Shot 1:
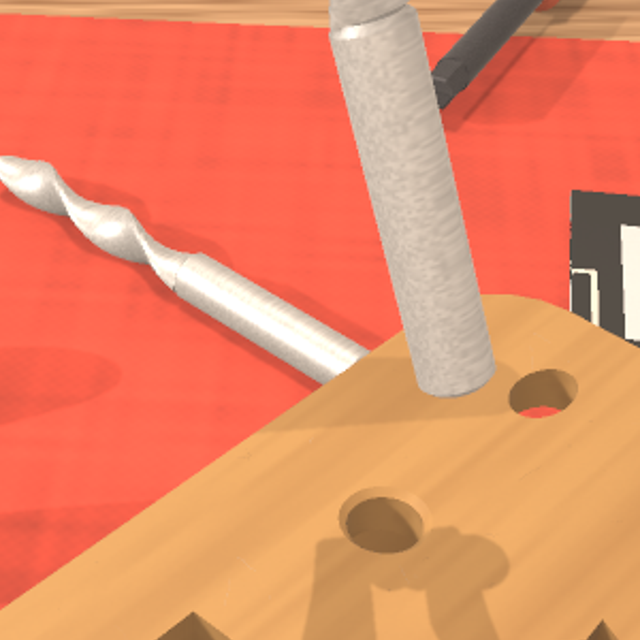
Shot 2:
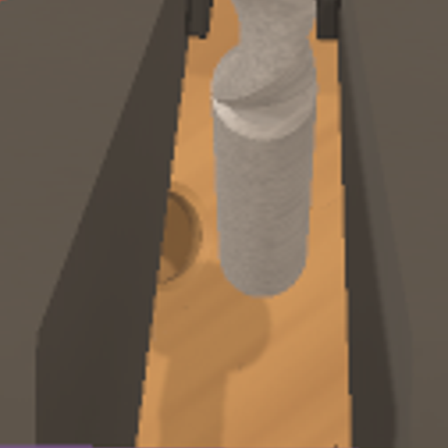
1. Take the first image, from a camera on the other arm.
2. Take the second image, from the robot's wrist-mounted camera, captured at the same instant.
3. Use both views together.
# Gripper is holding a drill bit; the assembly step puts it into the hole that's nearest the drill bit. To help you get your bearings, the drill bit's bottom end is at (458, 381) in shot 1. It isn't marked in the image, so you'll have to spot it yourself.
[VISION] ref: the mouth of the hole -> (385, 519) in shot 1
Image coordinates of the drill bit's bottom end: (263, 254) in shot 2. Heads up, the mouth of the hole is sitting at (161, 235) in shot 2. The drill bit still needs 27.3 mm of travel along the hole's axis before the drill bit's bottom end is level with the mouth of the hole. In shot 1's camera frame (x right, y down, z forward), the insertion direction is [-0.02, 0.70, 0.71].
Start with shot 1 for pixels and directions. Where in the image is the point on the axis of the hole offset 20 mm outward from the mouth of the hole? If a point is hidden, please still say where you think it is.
(395, 414)

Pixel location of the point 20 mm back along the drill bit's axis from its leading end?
(424, 240)

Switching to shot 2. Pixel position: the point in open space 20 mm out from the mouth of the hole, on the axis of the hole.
(192, 226)

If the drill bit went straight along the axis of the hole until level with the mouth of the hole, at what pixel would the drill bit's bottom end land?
(213, 263)

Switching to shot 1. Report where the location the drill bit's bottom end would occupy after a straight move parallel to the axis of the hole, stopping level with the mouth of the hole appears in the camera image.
(438, 528)

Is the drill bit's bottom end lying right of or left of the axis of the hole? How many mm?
7.6 mm right

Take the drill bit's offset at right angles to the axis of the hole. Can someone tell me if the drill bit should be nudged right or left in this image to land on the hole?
It should be nudged left.

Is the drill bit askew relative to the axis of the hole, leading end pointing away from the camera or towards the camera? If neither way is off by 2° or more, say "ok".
Towards

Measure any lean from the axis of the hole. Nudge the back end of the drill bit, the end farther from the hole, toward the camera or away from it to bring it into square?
Toward the camera

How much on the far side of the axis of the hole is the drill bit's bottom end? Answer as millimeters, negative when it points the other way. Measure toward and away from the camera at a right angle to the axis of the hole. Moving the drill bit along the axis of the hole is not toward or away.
-0.5

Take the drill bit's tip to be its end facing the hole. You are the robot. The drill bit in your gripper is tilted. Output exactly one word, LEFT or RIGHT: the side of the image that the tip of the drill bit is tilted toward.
RIGHT

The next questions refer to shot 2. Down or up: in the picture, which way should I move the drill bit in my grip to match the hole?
up

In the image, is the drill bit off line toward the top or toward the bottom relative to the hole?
Toward the bottom

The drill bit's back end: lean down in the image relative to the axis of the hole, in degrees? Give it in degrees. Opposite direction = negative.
-16

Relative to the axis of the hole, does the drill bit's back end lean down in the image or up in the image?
Up
